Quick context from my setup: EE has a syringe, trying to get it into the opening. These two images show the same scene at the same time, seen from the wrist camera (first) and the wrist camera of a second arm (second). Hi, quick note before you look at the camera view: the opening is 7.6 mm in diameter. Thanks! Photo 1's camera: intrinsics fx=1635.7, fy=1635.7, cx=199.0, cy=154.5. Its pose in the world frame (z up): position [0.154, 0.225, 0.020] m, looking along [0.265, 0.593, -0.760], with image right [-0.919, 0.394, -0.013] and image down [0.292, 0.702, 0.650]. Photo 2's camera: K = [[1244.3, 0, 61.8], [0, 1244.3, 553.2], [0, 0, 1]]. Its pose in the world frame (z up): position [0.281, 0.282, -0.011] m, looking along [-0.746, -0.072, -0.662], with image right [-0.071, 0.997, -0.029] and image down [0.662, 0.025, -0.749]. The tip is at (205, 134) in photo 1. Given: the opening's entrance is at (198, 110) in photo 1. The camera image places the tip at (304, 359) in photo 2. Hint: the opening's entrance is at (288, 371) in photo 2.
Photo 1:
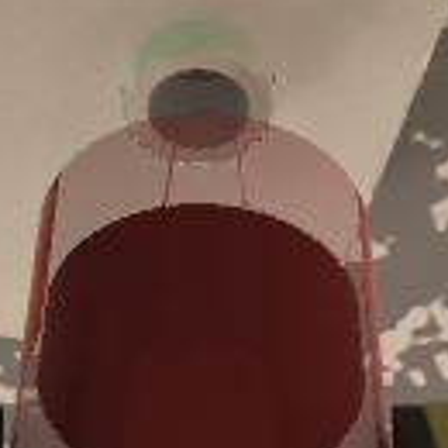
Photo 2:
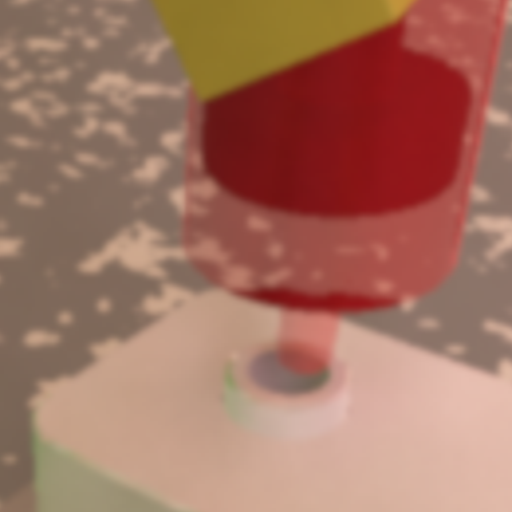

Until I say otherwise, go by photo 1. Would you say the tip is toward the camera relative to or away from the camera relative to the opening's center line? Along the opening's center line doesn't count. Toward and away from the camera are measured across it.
Away

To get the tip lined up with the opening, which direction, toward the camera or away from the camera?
Toward
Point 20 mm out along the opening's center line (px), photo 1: (194, 306)
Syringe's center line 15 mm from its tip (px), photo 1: (202, 278)
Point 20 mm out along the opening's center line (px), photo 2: (311, 158)
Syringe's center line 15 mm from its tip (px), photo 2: (322, 202)
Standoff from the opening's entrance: 1 mm
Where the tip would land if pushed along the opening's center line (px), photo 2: (303, 371)
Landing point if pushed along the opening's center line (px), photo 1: (206, 123)
